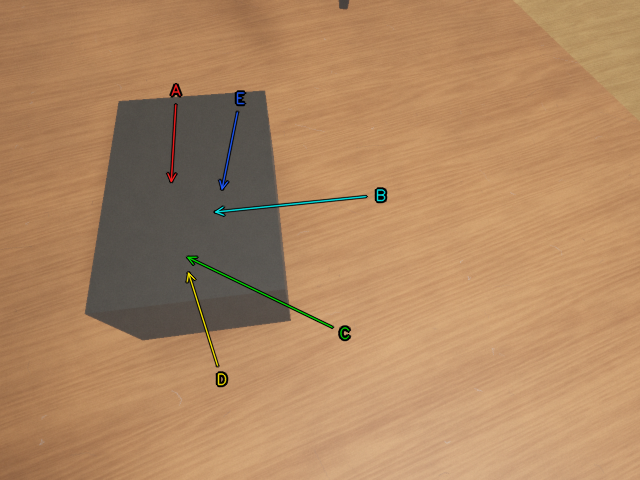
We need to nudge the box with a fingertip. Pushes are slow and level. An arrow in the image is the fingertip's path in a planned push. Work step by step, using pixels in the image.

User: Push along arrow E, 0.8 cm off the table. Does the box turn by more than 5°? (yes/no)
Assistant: Center of mass: [205, 212]
Path: [237, 112] to [222, 188]
The line of the push goes through the center of mass.
That leaves almost no lever to turn it.
Answer: no
